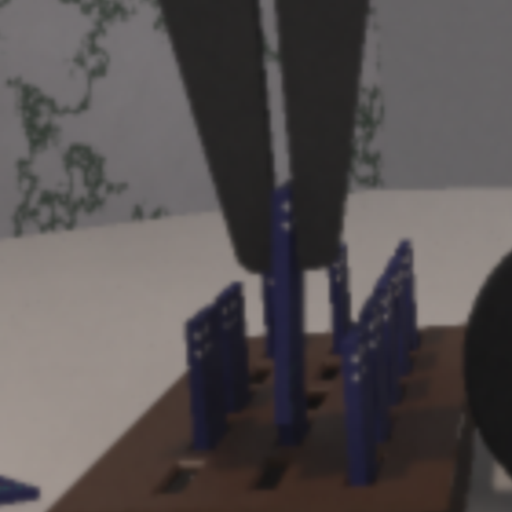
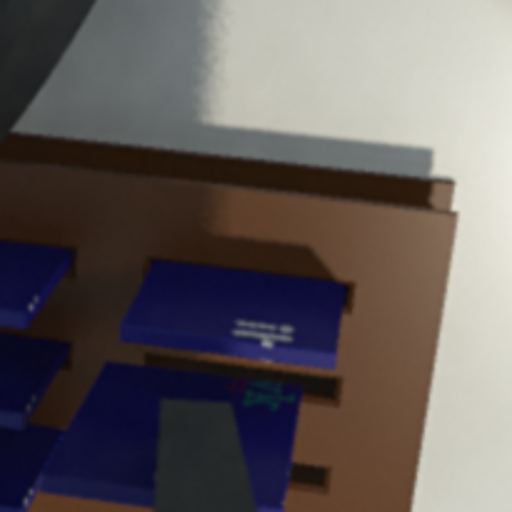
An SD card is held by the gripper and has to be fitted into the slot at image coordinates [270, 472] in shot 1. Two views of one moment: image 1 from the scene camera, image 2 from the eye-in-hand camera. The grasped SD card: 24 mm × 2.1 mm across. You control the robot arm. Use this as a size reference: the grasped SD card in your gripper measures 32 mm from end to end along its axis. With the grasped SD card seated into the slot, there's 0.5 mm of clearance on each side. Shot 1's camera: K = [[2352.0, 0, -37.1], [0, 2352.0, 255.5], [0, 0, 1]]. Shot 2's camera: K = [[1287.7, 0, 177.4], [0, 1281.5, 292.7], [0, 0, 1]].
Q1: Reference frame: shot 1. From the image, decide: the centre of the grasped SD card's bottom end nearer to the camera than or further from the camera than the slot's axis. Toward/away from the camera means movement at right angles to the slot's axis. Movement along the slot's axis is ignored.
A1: further

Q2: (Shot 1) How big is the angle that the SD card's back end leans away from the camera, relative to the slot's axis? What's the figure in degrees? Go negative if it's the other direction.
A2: -1

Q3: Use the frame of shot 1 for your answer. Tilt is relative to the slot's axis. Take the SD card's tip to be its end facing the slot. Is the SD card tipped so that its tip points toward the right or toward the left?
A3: Its tip points toward the left.

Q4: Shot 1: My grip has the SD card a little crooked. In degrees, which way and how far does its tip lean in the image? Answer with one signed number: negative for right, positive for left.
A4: 4°

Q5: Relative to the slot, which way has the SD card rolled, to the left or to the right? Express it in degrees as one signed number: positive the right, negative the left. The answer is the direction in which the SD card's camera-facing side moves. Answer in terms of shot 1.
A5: 0

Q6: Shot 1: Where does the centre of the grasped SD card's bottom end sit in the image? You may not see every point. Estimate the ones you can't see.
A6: (290, 411)

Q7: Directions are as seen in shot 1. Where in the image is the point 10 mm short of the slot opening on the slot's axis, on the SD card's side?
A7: (265, 402)

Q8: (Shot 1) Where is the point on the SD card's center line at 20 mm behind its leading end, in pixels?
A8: (289, 269)

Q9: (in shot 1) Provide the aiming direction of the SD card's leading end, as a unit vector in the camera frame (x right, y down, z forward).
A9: [0.02, 0.99, 0.10]

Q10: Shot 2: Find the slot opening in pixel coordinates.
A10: (238, 378)

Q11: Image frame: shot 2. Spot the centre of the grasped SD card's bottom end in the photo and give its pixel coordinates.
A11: (203, 380)

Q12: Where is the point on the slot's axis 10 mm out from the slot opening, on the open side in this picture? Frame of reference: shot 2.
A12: (227, 413)

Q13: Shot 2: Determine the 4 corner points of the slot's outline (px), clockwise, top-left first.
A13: (142, 354), (337, 380), (334, 402), (141, 376)

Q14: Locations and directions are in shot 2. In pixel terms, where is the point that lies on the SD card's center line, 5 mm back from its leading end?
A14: (197, 396)

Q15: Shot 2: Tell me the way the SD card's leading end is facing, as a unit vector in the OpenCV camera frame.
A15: [0.15, -0.31, 0.94]

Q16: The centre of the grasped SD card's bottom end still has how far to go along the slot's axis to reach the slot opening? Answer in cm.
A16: 0.80 cm

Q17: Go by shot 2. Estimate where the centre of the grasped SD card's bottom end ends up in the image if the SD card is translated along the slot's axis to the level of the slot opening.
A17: (212, 353)

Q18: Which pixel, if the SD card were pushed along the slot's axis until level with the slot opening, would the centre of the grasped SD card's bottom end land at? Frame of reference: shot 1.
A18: (294, 467)

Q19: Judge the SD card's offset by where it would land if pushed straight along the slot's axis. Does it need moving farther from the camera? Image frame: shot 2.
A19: Yes.

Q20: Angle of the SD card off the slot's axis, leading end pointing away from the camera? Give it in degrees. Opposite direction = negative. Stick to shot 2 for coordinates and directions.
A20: 4

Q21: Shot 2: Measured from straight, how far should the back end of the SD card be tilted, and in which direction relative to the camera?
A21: 4°, away from the camera
